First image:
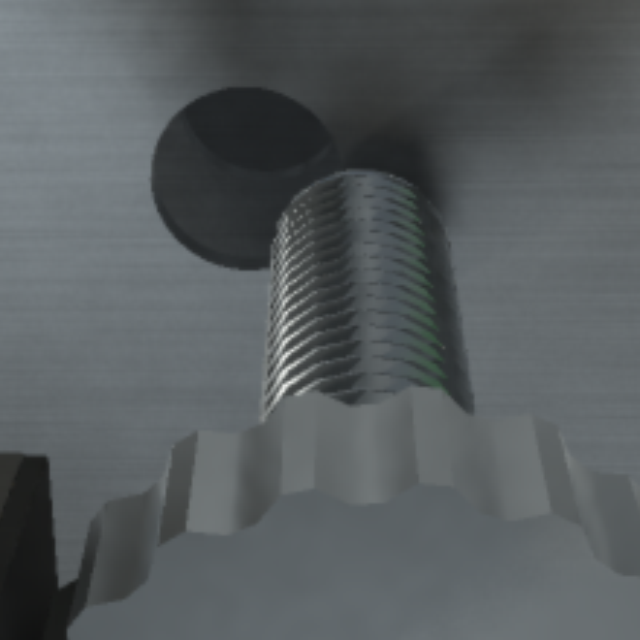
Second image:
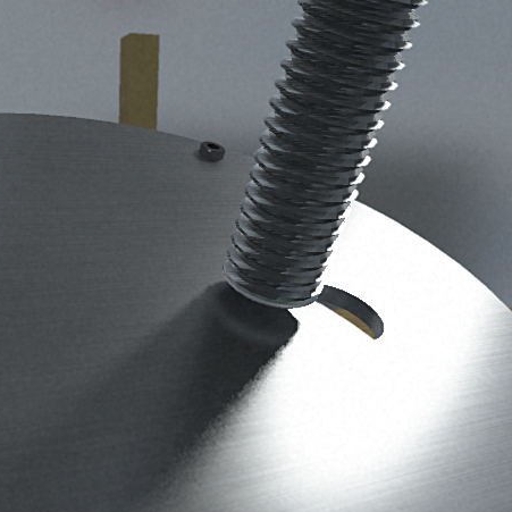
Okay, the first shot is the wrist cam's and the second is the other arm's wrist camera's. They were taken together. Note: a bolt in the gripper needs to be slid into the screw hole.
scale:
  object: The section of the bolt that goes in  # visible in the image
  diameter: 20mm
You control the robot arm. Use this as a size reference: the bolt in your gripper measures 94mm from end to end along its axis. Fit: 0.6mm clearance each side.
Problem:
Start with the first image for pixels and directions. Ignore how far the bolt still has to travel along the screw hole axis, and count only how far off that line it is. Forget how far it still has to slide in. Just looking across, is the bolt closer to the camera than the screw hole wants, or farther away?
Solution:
farther away
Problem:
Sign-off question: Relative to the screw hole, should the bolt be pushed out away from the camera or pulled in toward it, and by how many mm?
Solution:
In toward the camera, 5.6 mm
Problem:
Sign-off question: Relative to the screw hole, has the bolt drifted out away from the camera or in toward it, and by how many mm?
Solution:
Out away from the camera, 5.6 mm
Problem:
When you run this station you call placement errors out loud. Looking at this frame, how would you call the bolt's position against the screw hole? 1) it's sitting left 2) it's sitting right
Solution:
2
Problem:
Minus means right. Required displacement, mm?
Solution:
13.2 mm
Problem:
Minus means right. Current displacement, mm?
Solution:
-13.2 mm
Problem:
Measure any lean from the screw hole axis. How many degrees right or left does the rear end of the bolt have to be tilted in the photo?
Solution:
2° left.
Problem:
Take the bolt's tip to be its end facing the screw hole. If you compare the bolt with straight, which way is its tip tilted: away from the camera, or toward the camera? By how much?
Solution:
Toward the camera, 2 degrees
